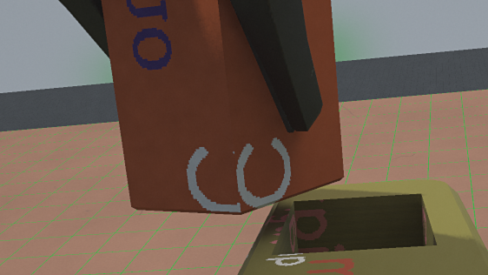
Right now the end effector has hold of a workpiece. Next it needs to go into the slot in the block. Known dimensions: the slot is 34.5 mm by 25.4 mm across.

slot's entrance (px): (356, 220)
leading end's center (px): (245, 194)
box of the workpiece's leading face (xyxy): [137, 178, 340, 215]
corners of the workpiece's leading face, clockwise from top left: (137, 209), (248, 178), (340, 180), (240, 215)
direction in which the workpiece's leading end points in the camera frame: [0.06, 0.97, 0.23]
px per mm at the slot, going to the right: 5.7
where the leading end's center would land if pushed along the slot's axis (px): (248, 222)
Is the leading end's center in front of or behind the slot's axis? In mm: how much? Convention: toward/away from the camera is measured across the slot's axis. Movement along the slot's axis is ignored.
behind, 5 mm
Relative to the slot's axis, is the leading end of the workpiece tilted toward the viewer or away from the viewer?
toward
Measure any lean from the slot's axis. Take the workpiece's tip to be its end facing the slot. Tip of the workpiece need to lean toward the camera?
No
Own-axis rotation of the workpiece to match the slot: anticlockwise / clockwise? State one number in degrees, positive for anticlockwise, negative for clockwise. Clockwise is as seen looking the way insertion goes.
+28
